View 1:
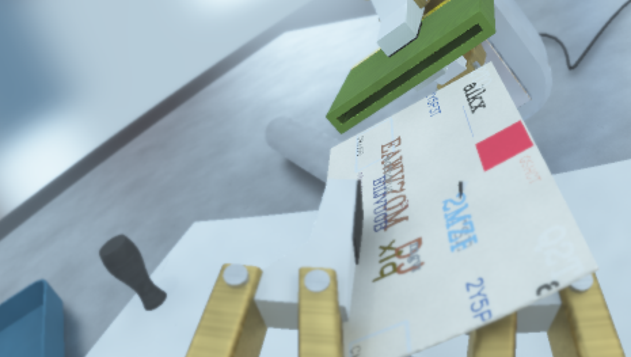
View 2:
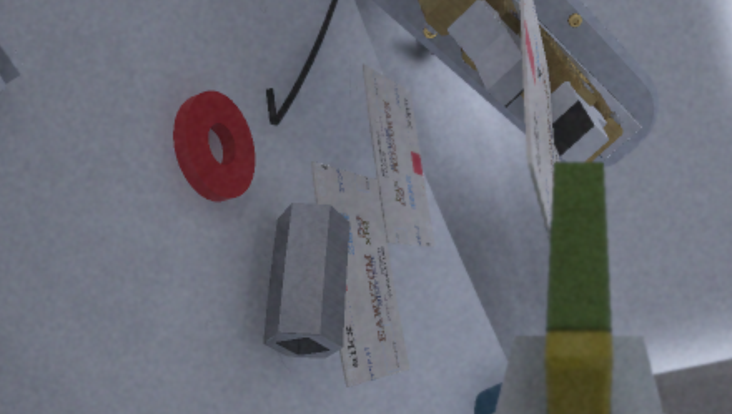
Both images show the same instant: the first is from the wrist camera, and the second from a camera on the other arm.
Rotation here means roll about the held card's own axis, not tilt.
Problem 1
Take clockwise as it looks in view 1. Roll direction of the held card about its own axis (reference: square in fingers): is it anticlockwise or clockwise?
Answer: anticlockwise
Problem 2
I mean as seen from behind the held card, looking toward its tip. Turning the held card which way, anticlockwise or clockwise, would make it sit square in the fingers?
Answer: clockwise
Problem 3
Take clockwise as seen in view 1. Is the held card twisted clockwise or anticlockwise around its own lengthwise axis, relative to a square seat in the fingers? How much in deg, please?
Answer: 30 degrees anticlockwise
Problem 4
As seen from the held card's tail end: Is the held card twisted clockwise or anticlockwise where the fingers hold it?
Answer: anticlockwise
